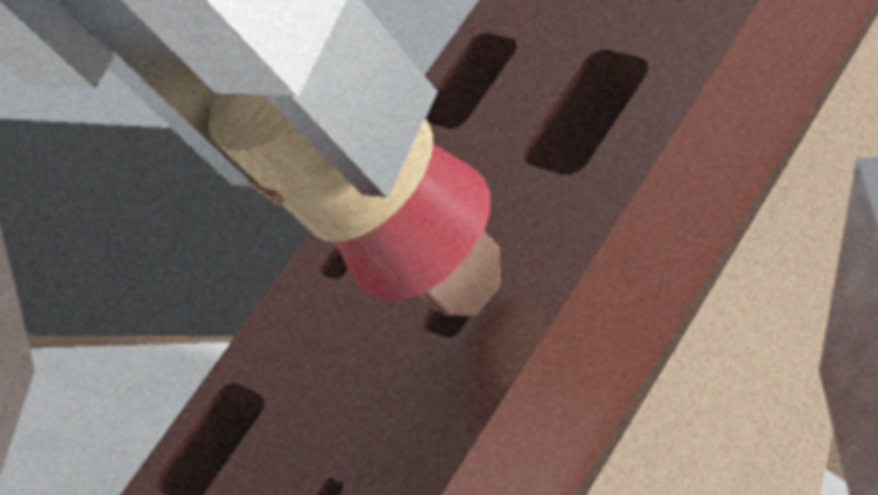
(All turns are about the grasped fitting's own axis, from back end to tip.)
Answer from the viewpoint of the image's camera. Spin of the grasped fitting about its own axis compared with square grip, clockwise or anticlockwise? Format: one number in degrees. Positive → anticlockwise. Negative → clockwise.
-20.6
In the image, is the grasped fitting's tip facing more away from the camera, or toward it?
Away
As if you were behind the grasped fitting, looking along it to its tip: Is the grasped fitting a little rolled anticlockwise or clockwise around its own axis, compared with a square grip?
Clockwise
